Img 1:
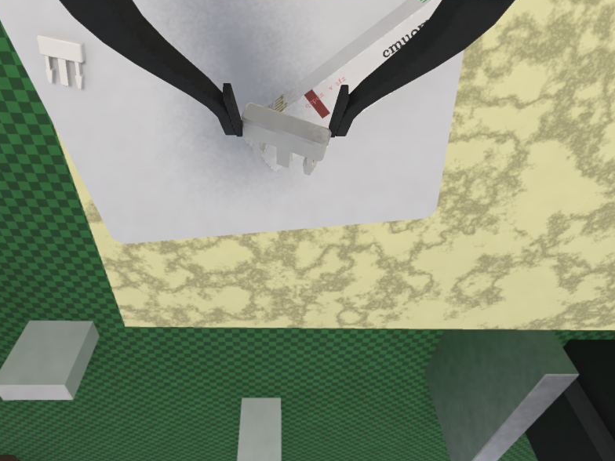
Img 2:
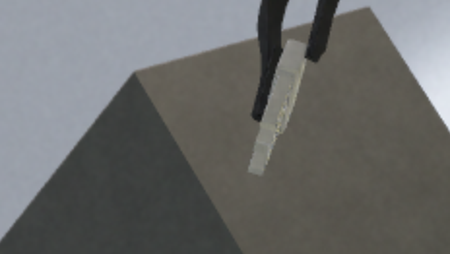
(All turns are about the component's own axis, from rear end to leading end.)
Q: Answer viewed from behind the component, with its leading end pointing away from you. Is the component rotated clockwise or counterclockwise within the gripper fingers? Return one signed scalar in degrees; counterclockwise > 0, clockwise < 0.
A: -19

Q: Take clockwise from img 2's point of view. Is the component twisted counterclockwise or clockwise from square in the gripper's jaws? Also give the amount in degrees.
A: counterclockwise, 19 degrees

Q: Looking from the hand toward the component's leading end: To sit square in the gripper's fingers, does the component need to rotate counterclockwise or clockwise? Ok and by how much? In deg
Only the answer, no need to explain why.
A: counterclockwise, 19 degrees

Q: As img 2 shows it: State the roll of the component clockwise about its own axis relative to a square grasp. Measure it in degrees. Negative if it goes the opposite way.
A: -19
